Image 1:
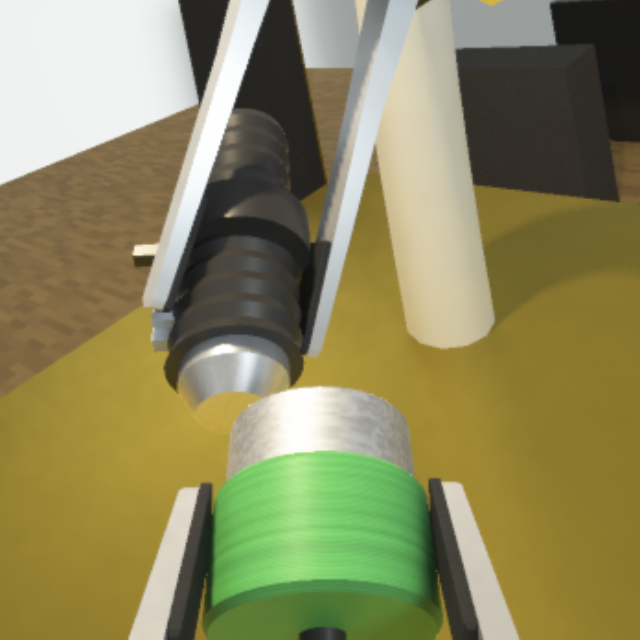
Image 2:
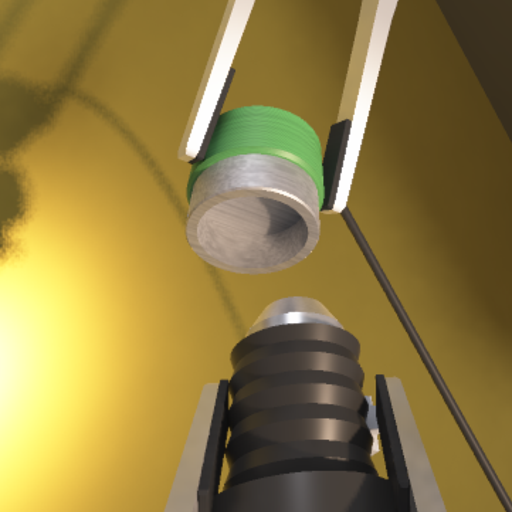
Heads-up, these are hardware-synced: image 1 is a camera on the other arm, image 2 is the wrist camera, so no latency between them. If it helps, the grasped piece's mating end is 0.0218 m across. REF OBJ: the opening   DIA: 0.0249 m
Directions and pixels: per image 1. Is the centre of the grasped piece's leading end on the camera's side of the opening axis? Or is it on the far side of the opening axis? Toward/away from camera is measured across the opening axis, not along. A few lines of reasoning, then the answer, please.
Image 1: tip at (233, 413), opening at (319, 433)
Image 2: tip at (294, 313), opening at (252, 234)
Let g be the gap along the axis, d the offset away from image 1's camera, and s the offset to the right in image 1
s ≈ -15.6 mm
In image 1 it looks 3.4 mm out along the axis: 0.91 g - 0.41 d - 0.03 s = 3.4
In image 2 it looks 15.8 mm out along the axis: 0.81 g + 0.55 d - 0.21 s = 15.8
Solving: g = 8.1 mm, d = 10.8 mm
Final answer: far side

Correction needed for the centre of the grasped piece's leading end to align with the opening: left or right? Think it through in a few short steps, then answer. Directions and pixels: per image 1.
Tip at (233, 413), opening at (319, 433)
Gap along the axis ≈ 8.2 mm
Pushed straight in, it lands at (228, 463)
Its miss has a component of 89.9 px left
Scale that way ≈ 5.77 px/mm
Offset = 89.9 / 5.77 = 15.6 mm
Final answer: right

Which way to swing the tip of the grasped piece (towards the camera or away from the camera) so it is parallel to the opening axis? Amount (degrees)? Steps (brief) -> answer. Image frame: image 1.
Tip at (233, 413)
50 mm back along its center line: (240, 204)
If it were straight, that would be at (252, 200)
The difference has a component of 4.3 px away from the camera
At about 2.69 px/mm, that's 4.3 / 2.69 = 1.6 mm
Its rear end leans asin(1.6 / 50) = 2° that way, so its tip points towards the camera
Final answer: away, 2 deg

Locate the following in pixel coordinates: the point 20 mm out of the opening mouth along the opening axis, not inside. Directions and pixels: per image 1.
(318, 320)

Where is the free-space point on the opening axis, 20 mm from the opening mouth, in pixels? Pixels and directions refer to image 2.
(245, 329)

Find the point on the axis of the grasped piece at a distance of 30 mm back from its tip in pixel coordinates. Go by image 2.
(301, 494)

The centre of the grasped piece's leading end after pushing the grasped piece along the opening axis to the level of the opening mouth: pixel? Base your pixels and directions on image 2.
(293, 278)

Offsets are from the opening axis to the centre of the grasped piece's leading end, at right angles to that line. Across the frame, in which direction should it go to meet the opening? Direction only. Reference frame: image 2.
left

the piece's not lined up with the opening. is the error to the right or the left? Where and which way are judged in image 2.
to the right
